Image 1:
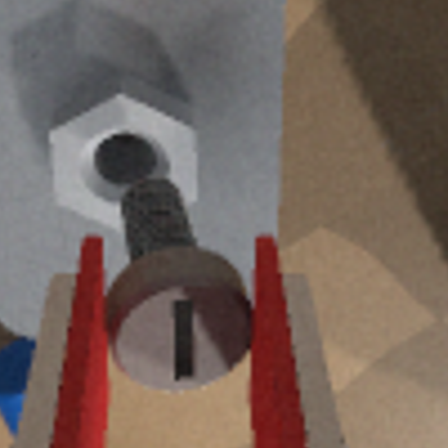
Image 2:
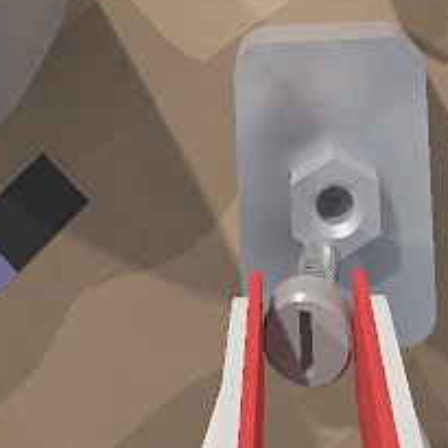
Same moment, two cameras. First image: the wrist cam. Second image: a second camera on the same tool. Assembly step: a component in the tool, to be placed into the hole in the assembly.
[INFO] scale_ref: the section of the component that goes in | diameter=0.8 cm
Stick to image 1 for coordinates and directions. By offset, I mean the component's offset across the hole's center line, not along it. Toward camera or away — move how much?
3 mm away from the camera.
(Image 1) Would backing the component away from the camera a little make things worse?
No
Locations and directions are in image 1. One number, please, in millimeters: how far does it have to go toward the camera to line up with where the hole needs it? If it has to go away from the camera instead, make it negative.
-3 mm
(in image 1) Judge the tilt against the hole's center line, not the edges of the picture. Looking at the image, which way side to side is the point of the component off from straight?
Left
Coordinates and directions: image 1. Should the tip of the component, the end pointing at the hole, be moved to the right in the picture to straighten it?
Yes
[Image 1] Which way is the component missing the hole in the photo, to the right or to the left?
It's missing it to the right.
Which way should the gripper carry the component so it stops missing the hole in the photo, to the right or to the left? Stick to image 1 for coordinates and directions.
It should carry it to the left.
